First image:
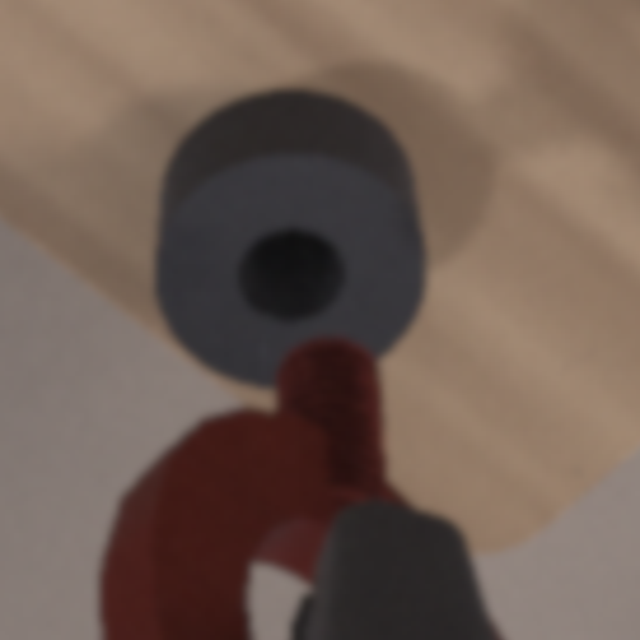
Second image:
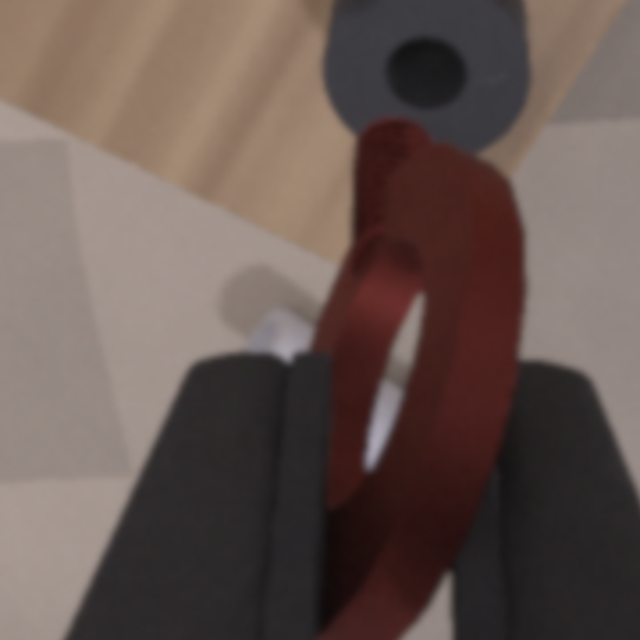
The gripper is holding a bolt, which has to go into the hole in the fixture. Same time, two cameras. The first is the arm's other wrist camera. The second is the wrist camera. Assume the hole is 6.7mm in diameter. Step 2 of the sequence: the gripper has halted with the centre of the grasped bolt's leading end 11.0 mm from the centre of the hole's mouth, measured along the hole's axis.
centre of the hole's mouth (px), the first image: [291, 275]
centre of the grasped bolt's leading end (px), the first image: [328, 376]
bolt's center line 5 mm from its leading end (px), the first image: [330, 447]
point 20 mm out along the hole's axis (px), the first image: [302, 529]
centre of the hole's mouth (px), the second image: [426, 73]
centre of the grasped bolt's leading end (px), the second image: [394, 149]
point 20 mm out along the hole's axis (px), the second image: [416, 260]
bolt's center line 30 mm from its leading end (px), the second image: [394, 568]
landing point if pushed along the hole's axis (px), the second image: [402, 58]
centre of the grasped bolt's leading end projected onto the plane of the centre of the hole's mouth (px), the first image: [320, 253]
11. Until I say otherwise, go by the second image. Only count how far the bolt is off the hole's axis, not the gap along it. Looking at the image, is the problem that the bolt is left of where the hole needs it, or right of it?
It's left of it.
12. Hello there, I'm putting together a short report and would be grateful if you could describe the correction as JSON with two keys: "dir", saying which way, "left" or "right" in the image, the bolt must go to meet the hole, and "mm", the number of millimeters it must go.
{"dir": "right", "mm": 2.0}
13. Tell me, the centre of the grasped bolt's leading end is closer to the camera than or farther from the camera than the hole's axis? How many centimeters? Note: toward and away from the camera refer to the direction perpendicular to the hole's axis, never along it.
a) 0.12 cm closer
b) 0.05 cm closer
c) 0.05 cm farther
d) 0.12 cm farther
a
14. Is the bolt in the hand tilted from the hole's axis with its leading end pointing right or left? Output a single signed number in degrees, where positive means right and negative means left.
-3.3
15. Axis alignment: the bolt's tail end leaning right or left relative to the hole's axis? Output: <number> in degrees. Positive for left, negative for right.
-3.3
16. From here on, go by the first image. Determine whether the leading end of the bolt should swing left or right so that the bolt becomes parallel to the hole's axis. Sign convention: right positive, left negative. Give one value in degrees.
-1.9
